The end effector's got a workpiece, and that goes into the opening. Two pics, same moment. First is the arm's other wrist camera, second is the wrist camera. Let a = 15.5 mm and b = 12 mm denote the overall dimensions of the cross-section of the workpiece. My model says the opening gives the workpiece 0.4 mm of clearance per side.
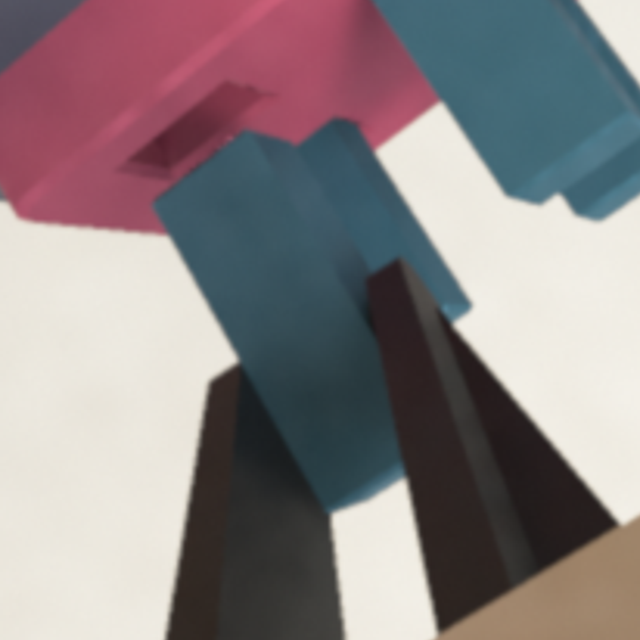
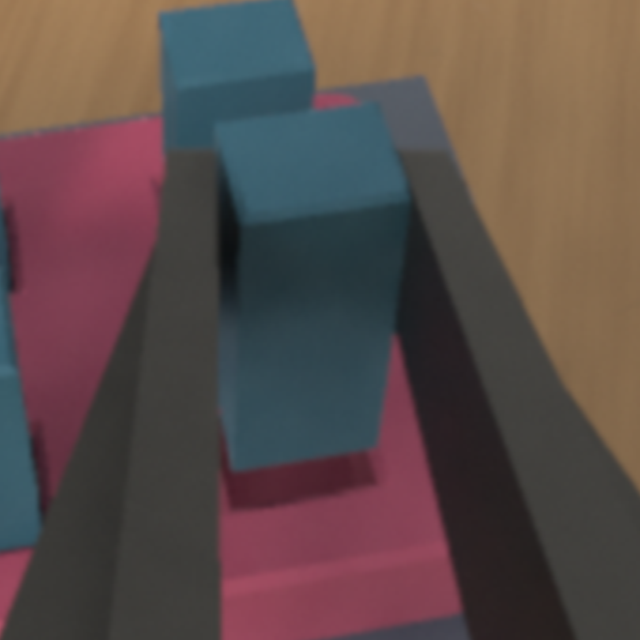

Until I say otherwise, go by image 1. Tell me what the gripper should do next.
It's lined up and straight, so push it straight in.

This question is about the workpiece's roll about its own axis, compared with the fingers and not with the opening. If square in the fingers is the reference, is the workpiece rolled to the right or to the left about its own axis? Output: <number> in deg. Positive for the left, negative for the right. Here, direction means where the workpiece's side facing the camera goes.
10.7

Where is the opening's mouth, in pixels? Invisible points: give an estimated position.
(199, 133)

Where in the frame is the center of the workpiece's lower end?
(219, 168)

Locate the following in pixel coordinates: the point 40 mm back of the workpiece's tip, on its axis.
(390, 457)

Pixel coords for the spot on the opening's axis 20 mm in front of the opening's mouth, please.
(280, 268)

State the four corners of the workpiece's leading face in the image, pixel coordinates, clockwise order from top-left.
(155, 197), (244, 128), (282, 139), (197, 204)

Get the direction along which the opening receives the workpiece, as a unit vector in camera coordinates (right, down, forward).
[-0.49, -0.81, 0.32]

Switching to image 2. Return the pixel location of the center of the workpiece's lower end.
(293, 413)

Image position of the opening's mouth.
(291, 439)

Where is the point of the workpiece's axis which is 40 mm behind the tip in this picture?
(311, 172)

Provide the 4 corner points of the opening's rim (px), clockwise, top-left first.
(207, 401), (349, 378), (378, 479), (229, 505)

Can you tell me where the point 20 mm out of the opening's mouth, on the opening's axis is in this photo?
(298, 334)

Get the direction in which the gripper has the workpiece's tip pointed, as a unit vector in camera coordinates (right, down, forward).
[-0.01, 0.72, 0.69]

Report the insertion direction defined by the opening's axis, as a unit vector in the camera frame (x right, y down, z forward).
[0.00, 0.72, 0.69]

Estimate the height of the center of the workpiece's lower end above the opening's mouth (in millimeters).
5.3 mm

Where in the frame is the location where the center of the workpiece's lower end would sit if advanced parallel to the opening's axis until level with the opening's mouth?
(291, 439)

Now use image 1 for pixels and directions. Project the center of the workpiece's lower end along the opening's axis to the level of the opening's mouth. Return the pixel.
(199, 133)
